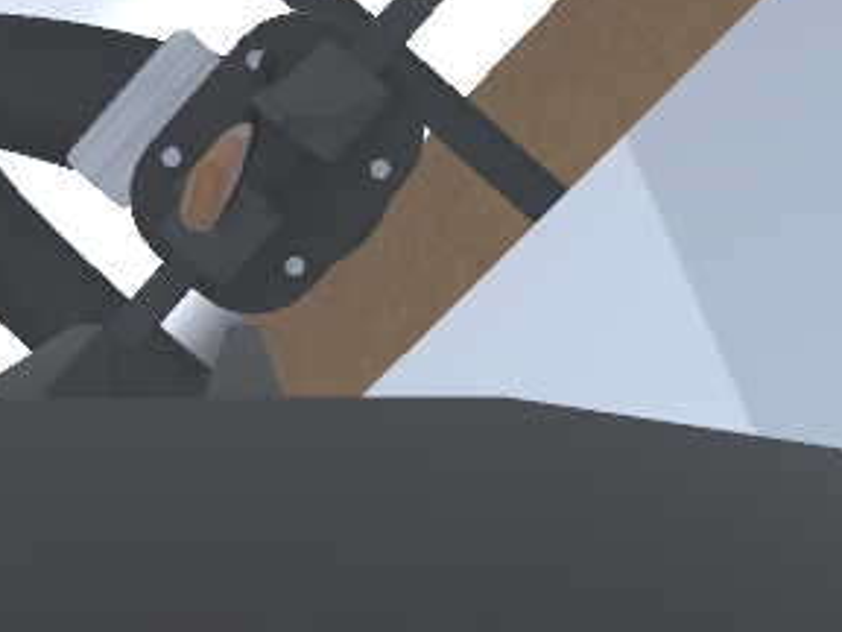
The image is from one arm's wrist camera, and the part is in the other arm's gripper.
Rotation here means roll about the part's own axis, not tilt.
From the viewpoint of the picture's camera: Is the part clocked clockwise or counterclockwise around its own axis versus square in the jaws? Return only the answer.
Counterclockwise
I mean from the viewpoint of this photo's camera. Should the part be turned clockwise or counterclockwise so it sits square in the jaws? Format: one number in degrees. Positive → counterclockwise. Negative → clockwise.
-25
